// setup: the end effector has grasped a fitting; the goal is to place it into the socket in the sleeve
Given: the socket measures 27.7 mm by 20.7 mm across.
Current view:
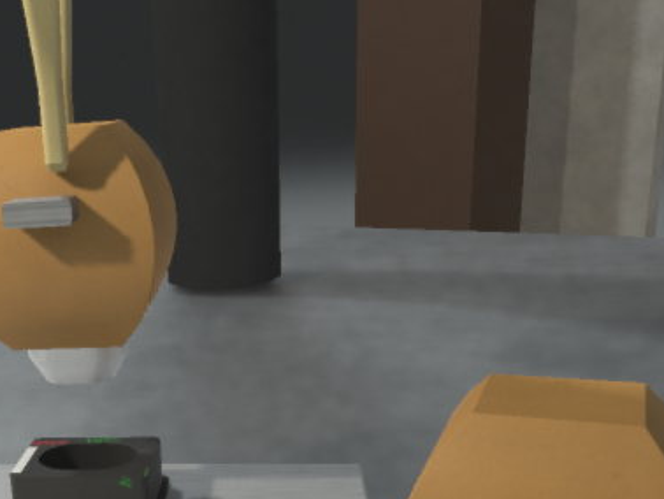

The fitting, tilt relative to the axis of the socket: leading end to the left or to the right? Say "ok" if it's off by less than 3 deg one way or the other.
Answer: ok
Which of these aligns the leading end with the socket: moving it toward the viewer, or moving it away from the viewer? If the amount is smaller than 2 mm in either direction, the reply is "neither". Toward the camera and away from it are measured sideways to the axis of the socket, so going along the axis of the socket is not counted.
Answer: neither
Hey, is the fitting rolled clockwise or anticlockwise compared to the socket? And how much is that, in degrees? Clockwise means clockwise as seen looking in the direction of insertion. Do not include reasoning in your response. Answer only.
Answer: 0 deg
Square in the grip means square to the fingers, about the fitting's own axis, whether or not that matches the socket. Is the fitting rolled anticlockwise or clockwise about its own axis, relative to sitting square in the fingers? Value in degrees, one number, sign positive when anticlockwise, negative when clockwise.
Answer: -9
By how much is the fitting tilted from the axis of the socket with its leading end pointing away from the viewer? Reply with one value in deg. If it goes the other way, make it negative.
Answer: 0
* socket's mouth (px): [87, 456]
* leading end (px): [80, 376]
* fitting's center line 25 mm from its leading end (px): [73, 285]
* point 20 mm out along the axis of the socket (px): [82, 387]
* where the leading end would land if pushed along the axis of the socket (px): [87, 456]
